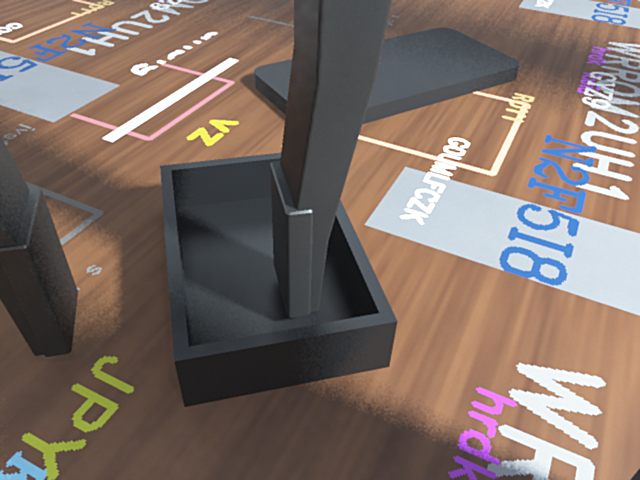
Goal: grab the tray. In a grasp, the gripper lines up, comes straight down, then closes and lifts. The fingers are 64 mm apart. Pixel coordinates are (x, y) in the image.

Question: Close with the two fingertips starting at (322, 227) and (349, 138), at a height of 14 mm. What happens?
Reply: A finger hits the tray on the way in.
